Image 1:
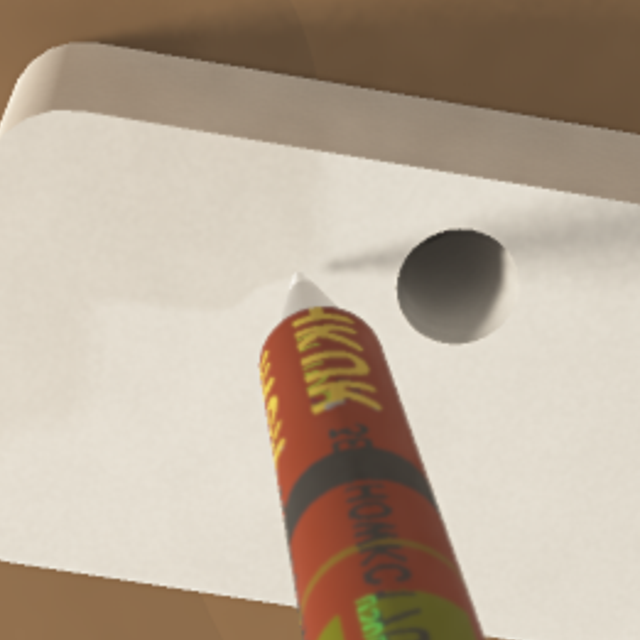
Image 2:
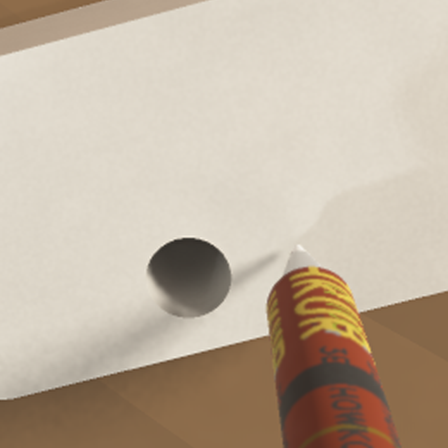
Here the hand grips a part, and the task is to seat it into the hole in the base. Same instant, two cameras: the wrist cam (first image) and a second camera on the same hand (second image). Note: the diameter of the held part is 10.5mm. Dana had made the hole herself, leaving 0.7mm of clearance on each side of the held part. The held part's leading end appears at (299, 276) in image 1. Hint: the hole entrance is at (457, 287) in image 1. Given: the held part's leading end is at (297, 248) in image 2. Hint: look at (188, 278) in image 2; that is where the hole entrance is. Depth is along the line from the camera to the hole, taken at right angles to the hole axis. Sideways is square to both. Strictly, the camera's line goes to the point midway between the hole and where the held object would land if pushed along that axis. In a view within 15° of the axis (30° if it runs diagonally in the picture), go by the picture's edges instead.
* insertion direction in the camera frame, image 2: [0.00, -0.24, 0.97]
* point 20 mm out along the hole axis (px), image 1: (498, 370)
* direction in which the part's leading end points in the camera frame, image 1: [-0.01, -0.25, 0.97]
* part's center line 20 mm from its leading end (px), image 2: (310, 305)
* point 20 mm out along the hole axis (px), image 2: (188, 339)

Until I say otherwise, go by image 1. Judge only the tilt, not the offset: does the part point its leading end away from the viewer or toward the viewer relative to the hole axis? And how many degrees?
1 degree toward
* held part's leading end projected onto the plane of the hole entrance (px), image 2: (296, 243)
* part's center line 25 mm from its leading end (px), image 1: (327, 387)

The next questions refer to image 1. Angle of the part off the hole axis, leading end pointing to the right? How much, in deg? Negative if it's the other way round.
-1
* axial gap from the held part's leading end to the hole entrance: 2 mm

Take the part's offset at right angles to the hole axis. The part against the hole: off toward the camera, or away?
toward the camera
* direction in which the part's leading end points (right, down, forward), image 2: [0.02, -0.24, 0.97]
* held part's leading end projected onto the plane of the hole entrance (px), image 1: (297, 270)

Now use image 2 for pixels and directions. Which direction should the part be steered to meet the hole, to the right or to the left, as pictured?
It should be steered to the left.
